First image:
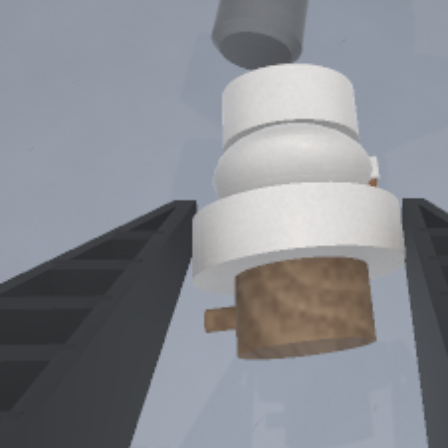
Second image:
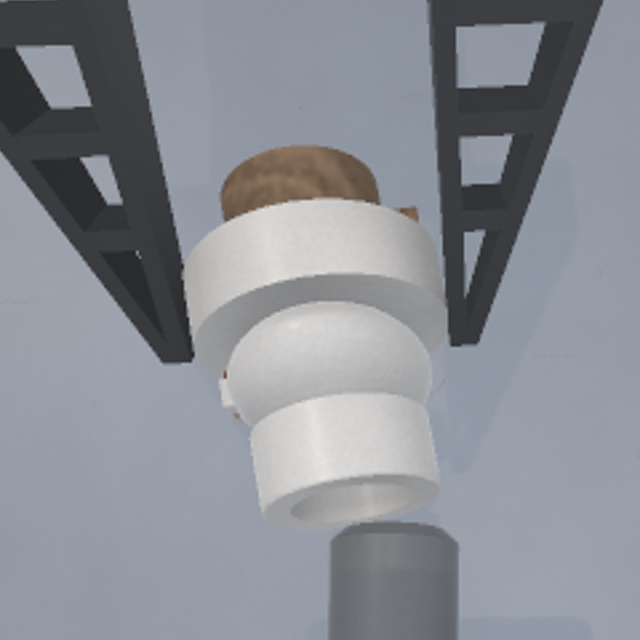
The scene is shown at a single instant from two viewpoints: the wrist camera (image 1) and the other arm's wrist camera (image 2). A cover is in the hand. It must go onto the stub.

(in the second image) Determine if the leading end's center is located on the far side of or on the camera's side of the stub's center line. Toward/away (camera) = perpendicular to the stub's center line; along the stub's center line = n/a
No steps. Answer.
far side
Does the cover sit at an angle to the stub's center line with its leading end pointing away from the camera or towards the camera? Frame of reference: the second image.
towards
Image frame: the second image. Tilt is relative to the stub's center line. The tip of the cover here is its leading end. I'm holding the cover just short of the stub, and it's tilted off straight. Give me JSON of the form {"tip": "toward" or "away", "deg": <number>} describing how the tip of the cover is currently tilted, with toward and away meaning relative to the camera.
{"tip": "toward", "deg": 4}
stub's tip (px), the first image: (255, 52)
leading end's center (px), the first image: (288, 94)
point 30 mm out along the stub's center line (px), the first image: (231, 186)
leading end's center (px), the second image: (353, 504)
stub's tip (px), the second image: (395, 531)
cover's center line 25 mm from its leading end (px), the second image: (327, 353)
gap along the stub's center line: 5.4 mm
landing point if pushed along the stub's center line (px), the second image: (352, 538)
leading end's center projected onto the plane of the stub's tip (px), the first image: (291, 73)
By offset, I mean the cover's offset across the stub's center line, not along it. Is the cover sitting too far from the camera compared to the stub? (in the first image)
Yes
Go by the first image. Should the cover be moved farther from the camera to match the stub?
No
